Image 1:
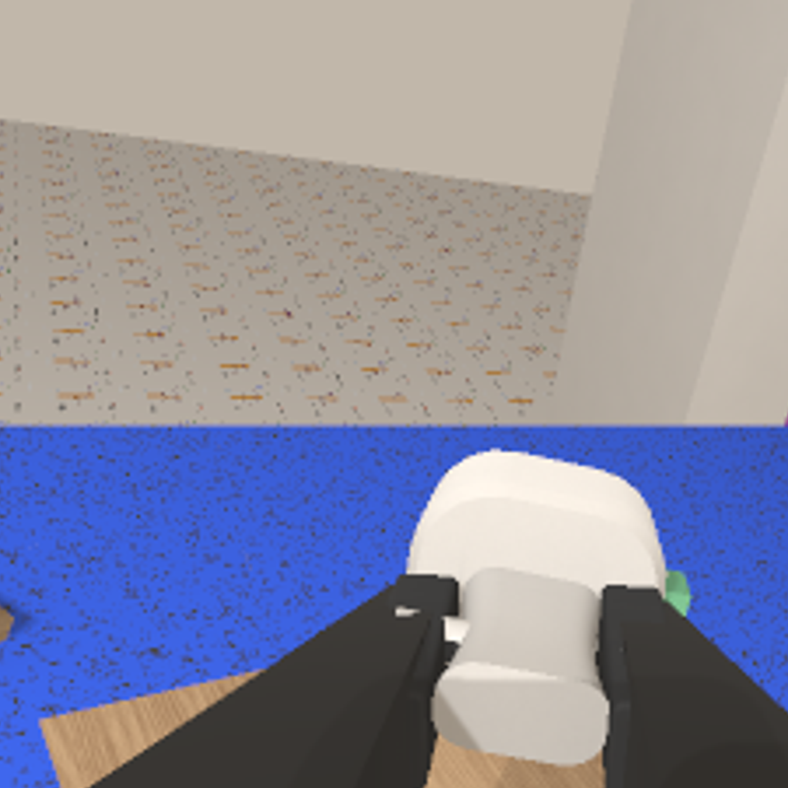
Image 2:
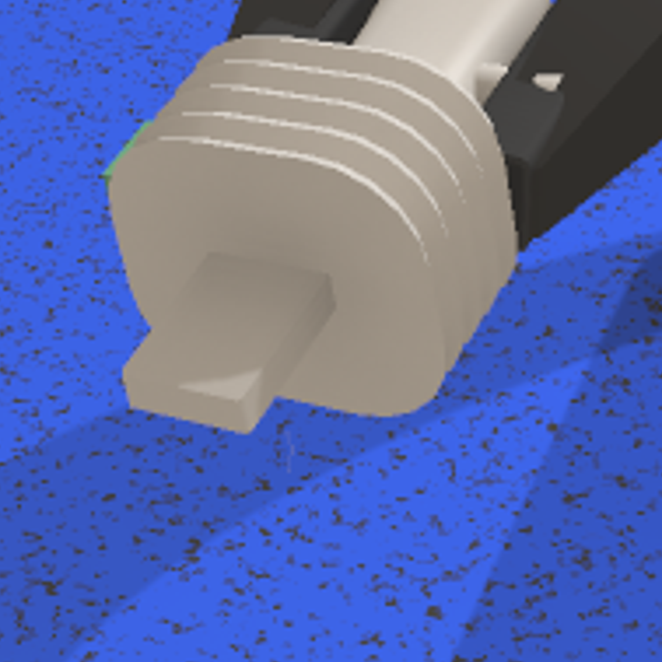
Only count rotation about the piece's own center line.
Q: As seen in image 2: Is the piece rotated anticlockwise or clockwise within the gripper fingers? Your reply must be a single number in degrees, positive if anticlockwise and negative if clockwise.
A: 8
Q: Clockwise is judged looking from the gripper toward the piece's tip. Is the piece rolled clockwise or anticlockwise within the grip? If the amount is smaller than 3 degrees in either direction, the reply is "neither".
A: Clockwise
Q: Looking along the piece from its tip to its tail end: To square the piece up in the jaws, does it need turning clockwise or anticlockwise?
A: Clockwise
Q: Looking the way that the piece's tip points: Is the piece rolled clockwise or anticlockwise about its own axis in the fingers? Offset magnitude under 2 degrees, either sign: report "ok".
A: Clockwise
